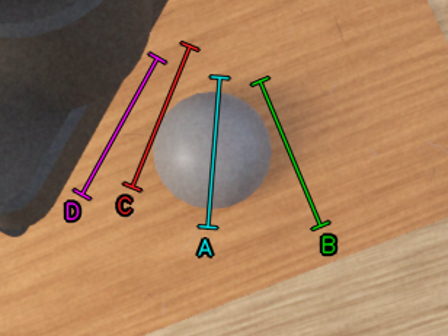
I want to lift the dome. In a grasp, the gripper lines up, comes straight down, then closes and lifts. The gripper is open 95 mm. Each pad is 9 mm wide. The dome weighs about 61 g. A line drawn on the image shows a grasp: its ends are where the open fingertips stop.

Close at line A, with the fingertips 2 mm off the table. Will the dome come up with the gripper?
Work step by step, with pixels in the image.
Open fingertips: (207, 227) and (219, 77)
Way in: clear.
The fingers overlap it by 34 mm from their tips.
Width at the pads: 72 mm
Once gripped, the pads press on it about 5° from head-on.
Weight: about 61 g
Center of mass: (212, 145), 1 mm horizontally from the middle of where it's gripped
The pads can hold that.
Answer: Yes
